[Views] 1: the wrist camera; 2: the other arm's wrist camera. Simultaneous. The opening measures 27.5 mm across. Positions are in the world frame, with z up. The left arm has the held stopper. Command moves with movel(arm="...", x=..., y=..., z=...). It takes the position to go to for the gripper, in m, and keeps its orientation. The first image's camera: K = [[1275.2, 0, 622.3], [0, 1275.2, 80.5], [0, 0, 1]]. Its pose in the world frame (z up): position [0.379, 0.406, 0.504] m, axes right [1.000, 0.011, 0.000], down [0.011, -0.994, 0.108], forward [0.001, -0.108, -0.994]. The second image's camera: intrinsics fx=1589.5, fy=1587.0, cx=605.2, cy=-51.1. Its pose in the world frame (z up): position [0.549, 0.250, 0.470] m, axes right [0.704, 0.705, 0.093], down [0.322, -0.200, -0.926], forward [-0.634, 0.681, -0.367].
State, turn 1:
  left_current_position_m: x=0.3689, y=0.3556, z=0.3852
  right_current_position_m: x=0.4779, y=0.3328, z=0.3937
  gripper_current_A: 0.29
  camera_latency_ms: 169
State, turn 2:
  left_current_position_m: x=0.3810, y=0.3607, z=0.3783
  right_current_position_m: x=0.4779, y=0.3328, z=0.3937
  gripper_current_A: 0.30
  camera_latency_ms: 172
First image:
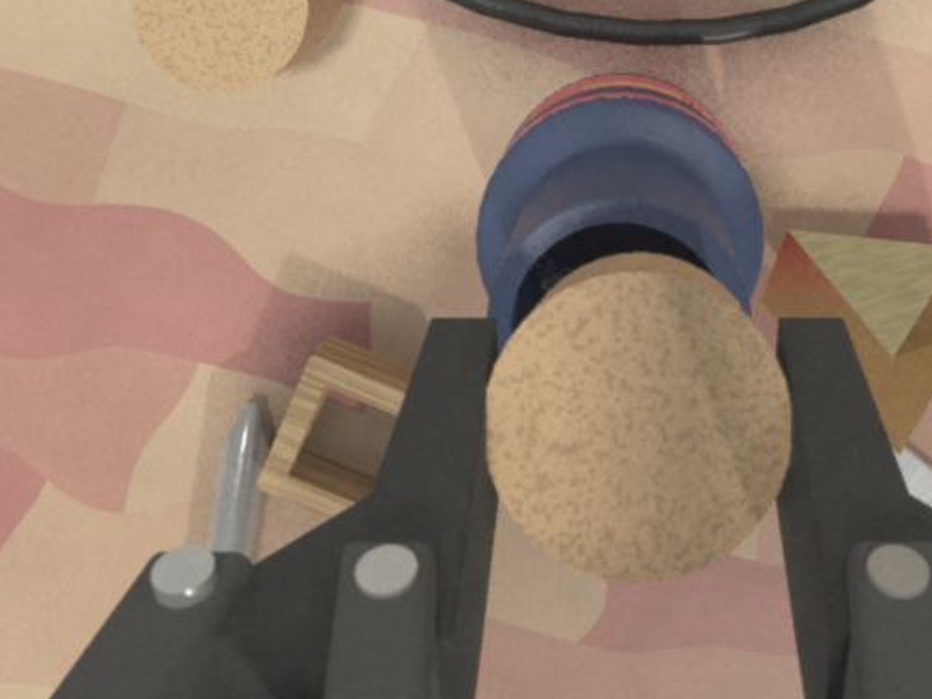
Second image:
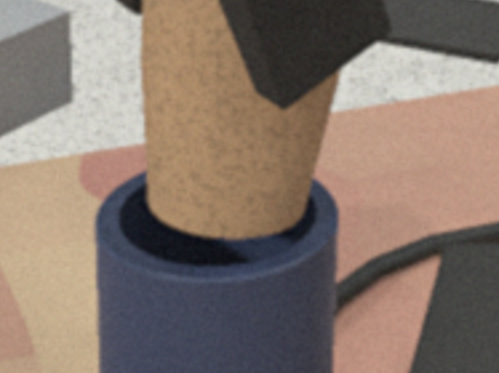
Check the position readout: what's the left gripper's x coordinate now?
0.3810 m

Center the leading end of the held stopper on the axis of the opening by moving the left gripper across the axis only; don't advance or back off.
movel(arm="left", x=0.3783, y=0.3611, z=0.3783)
